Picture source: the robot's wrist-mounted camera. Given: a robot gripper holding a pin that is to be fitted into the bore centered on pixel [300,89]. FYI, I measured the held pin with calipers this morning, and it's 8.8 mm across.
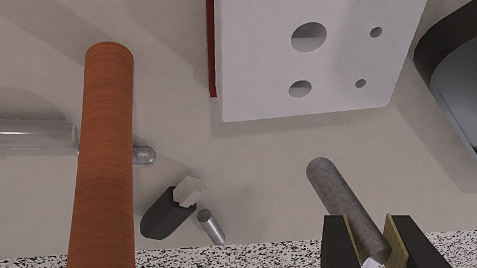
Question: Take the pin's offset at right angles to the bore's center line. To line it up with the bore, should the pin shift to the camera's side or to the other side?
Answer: the other side

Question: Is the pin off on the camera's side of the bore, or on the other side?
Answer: the camera's side

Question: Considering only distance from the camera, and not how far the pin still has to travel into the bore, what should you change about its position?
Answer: Move it farther from the camera

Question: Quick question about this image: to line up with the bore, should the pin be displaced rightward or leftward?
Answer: It should be displaced rightward.

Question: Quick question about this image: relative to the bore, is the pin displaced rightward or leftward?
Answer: It's displaced leftward.

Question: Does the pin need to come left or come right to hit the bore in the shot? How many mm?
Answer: Right, 3 mm

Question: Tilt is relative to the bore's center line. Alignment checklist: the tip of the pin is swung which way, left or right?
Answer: left

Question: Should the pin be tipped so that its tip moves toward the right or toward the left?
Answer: Its tip should move toward the right.
